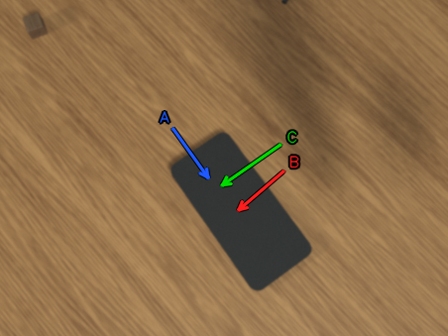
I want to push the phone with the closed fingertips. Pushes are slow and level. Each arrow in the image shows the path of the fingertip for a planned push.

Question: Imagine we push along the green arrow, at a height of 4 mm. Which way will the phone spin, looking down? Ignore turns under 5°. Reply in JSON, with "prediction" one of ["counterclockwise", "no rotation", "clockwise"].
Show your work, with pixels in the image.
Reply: The push goes from (280, 144) to (222, 185).
In the image, it goes mostly left.
The center of mass is at (239, 209).
The push's line passes above the center of mass.
Pushing left, above the center of mass, turns it counterclockwise.
Answer: {"prediction": "counterclockwise"}
